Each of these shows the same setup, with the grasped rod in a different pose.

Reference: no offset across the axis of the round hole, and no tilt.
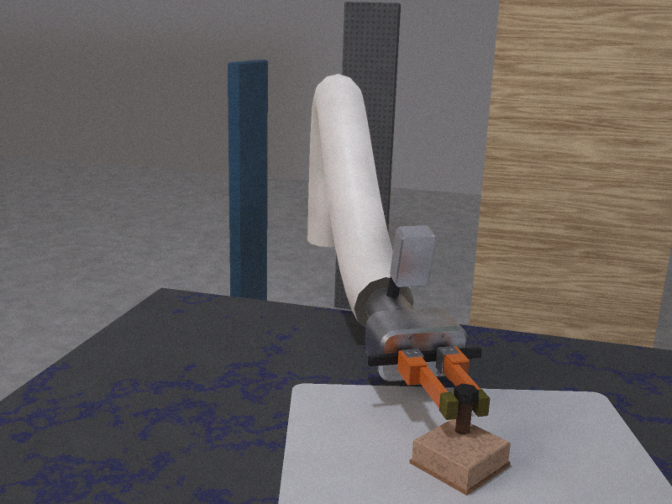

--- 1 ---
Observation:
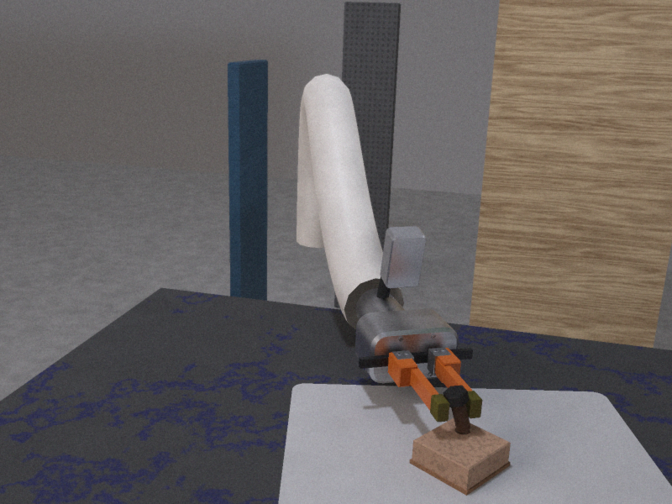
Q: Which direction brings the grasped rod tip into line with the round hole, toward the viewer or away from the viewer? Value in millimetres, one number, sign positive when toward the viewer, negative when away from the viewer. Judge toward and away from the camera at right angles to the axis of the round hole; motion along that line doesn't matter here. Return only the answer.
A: -1.8
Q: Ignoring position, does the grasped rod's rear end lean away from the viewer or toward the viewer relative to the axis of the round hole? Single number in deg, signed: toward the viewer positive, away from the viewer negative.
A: 7.2
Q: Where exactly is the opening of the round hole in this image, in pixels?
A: (462, 430)
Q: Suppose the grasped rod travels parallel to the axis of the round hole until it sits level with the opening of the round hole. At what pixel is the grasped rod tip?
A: (463, 431)

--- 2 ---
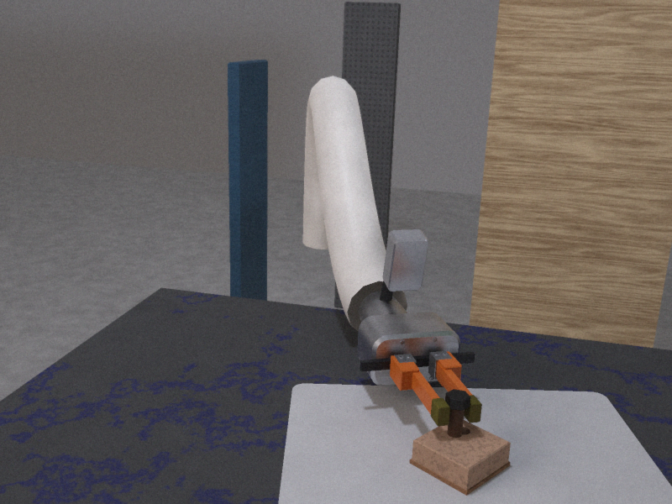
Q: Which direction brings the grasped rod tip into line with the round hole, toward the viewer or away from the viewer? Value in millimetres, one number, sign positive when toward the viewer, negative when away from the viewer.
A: -7.4
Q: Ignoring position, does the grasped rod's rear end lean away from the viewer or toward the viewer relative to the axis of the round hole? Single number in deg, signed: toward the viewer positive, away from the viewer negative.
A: 0.0
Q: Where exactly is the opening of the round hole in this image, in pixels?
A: (462, 430)
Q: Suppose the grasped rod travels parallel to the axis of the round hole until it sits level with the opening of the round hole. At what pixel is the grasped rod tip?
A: (454, 434)
